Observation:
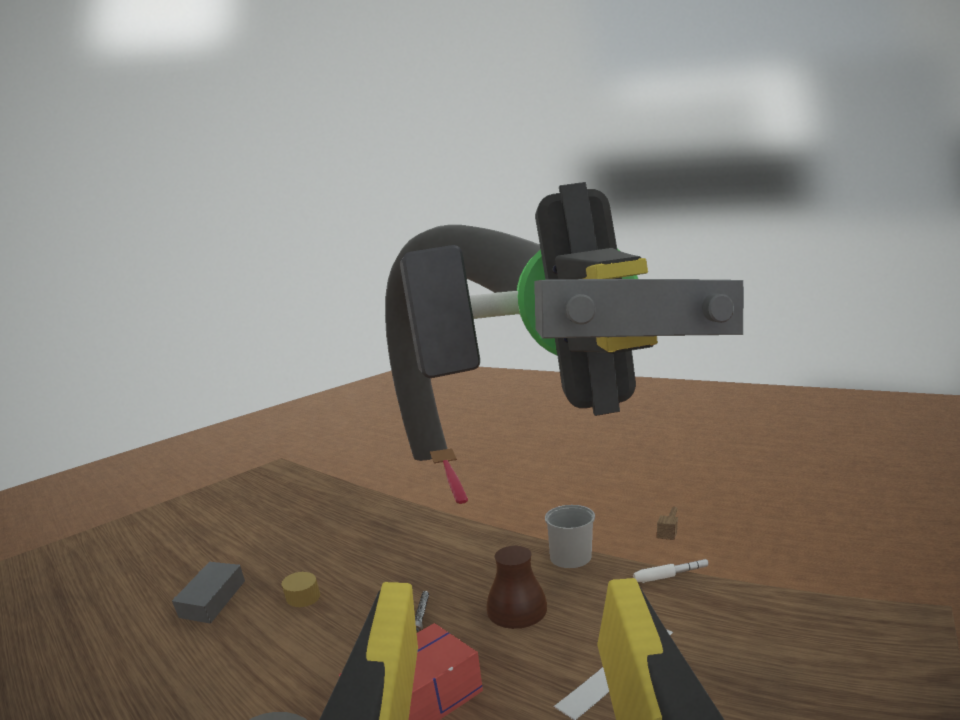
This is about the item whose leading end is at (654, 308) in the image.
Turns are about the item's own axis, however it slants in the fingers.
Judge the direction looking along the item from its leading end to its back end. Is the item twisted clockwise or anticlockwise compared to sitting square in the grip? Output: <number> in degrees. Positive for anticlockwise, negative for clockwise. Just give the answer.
-8
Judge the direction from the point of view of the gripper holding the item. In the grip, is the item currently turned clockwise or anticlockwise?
Anticlockwise
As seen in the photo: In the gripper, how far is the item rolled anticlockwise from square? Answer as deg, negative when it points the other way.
-8
